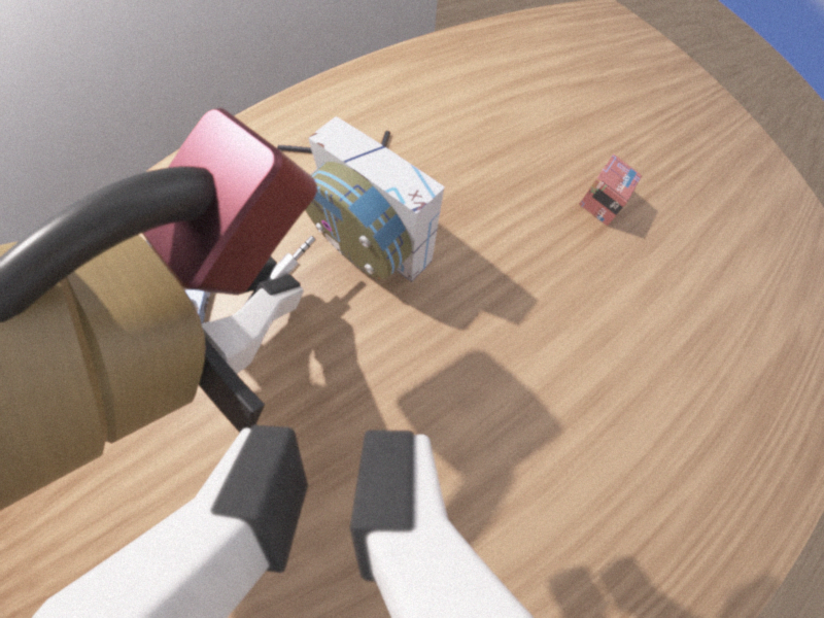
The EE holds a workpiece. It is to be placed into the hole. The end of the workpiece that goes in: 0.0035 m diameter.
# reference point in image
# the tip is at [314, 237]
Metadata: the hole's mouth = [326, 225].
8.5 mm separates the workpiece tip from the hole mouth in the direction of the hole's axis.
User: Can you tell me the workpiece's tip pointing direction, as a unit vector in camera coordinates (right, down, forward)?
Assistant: [0.64, -0.75, 0.16]
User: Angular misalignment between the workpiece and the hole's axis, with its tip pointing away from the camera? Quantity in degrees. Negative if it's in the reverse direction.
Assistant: -5
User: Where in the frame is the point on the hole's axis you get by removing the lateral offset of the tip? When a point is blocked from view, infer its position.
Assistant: [314, 237]
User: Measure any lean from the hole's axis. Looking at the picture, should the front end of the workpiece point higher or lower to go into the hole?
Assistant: lower
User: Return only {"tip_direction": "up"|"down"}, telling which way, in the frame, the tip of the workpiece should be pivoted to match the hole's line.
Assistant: {"tip_direction": "down"}
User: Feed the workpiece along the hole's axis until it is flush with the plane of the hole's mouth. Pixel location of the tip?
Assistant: [326, 225]
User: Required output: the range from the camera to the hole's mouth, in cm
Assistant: 19.2 cm
